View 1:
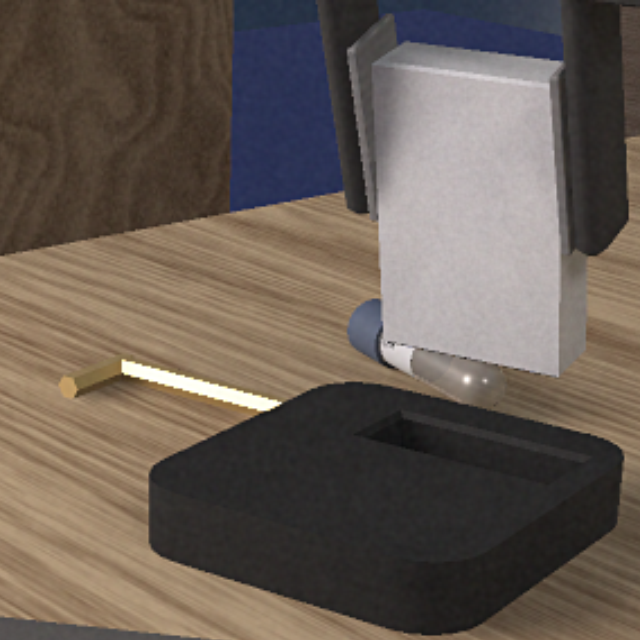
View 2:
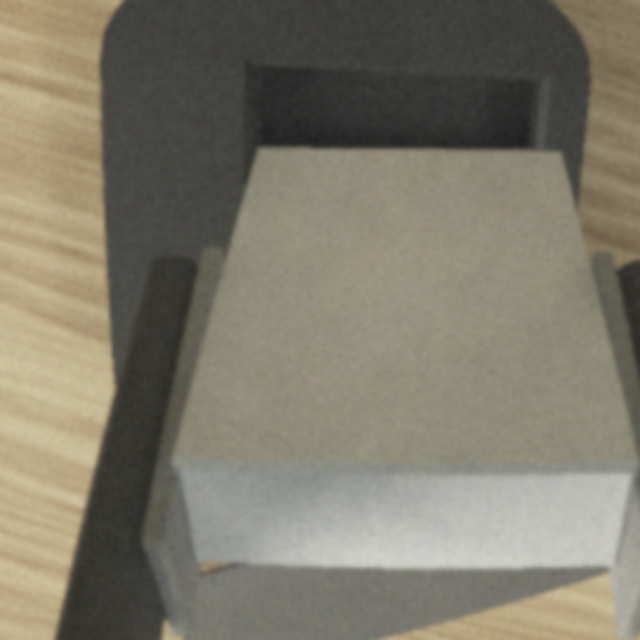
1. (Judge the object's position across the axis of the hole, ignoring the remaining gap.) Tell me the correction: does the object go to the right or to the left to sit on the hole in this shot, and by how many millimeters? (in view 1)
To the left, 1.1 millimeters
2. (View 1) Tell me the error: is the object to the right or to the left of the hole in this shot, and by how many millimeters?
To the right, 1.1 millimeters
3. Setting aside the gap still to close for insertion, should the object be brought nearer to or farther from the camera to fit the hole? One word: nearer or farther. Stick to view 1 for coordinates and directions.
farther
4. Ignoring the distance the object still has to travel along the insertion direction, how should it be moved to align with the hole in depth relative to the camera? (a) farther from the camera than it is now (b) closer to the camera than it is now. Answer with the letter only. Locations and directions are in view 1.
a
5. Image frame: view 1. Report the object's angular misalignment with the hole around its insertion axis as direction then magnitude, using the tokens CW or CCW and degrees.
CCW 3
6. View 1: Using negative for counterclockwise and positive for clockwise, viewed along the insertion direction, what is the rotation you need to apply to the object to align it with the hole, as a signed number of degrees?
+3°
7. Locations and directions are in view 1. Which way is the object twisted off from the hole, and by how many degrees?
Counterclockwise, 3°
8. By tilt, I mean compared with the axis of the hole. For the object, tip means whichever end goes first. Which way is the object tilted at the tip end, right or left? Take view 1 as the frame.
Right
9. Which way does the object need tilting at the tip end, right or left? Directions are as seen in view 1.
Left
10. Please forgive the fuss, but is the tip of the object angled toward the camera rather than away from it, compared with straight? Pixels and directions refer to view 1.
No
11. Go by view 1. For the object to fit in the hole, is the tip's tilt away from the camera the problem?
Yes
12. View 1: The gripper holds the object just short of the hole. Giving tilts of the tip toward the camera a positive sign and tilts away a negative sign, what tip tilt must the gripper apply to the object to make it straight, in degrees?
+9°
